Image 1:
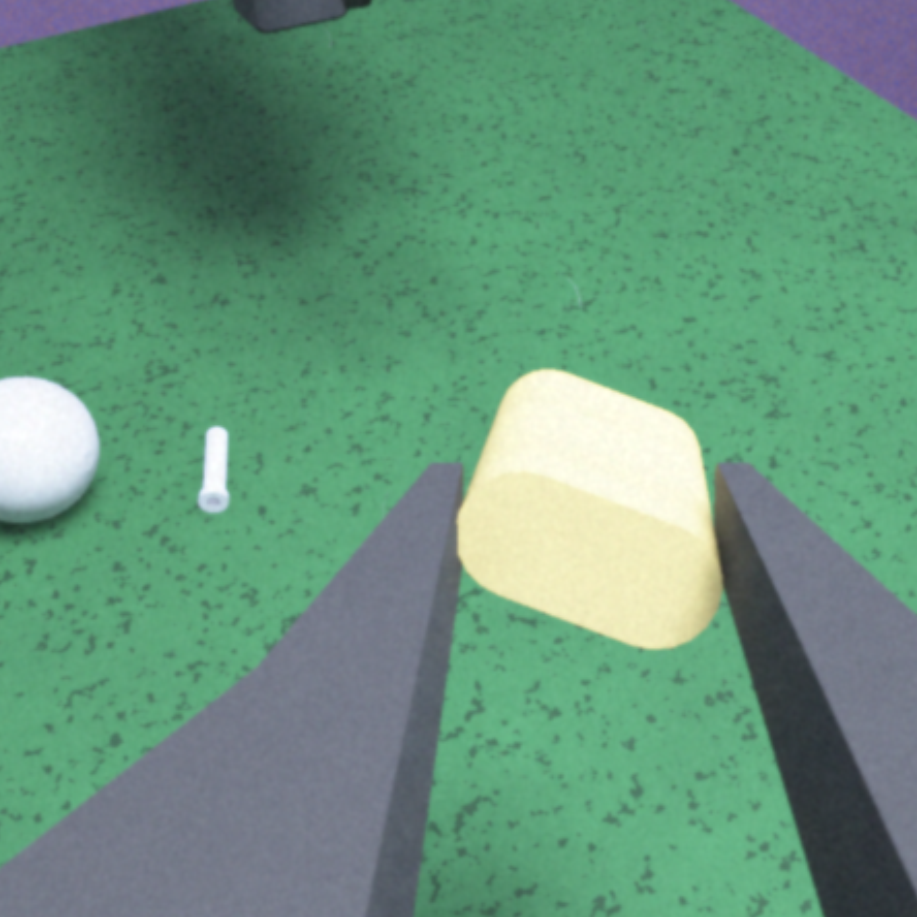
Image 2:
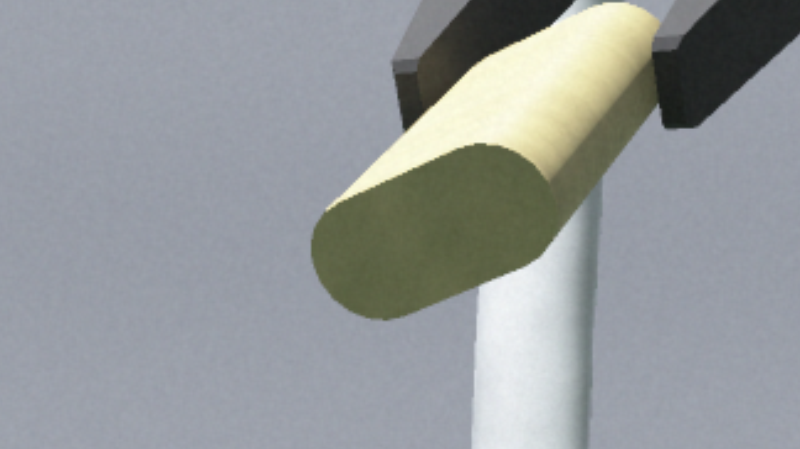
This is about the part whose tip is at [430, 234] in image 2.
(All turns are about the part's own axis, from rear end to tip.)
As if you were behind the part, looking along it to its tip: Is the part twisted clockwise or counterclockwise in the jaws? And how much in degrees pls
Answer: clockwise, 21°
